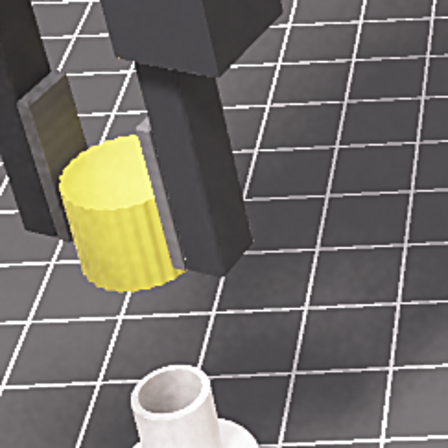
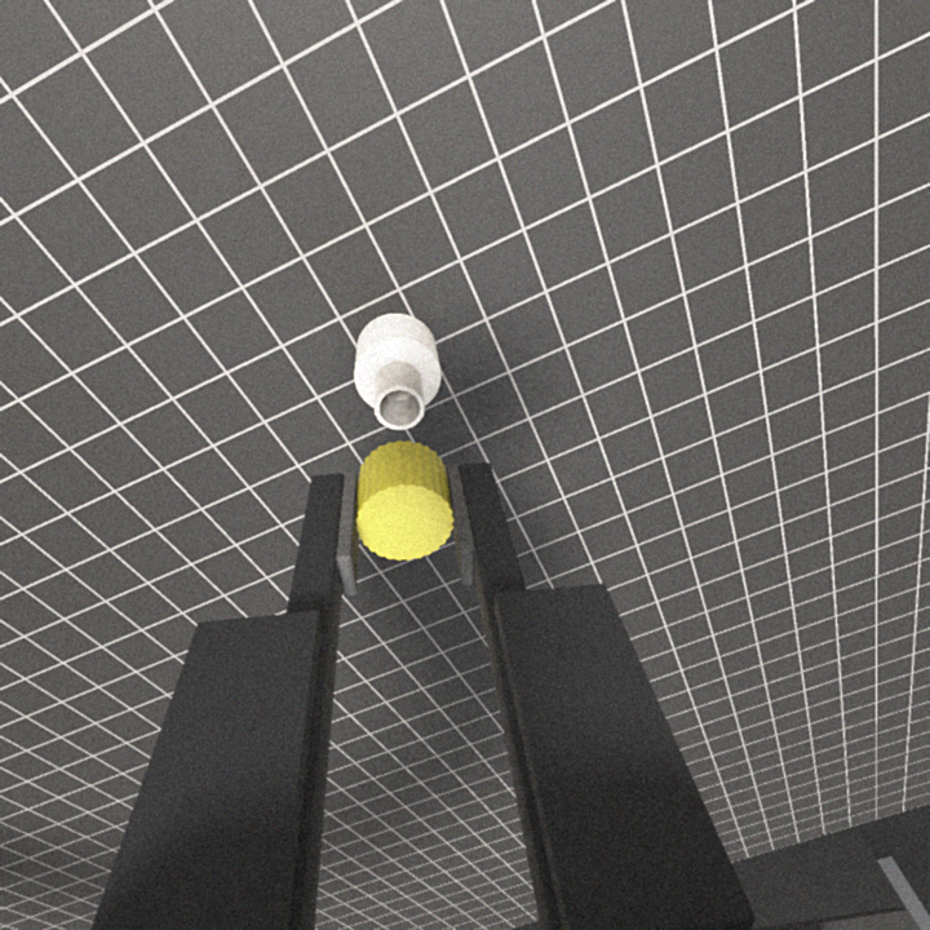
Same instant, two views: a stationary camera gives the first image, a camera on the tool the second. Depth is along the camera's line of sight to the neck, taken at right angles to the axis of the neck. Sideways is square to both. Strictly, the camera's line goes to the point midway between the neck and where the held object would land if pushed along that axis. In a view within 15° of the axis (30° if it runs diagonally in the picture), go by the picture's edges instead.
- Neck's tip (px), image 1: [170, 391]
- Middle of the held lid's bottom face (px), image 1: [142, 252]
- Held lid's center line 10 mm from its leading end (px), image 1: [130, 203]
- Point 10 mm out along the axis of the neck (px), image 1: [159, 346]
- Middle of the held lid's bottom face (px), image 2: [403, 477]
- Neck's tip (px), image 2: [399, 408]
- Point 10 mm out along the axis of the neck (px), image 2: [400, 428]
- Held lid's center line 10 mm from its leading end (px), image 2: [404, 505]
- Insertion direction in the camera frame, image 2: [-0.12, -0.57, 0.81]
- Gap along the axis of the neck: 29 mm
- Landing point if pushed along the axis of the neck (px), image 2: [399, 412]
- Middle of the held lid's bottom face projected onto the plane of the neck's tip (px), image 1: [174, 386]
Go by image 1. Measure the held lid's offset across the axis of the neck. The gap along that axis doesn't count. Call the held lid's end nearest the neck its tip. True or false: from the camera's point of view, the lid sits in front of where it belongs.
False
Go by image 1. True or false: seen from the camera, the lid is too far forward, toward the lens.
False
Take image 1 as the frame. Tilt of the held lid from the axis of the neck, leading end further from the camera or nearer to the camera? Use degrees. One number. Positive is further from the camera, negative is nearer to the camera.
1
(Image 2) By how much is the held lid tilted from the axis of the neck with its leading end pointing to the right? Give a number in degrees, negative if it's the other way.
0
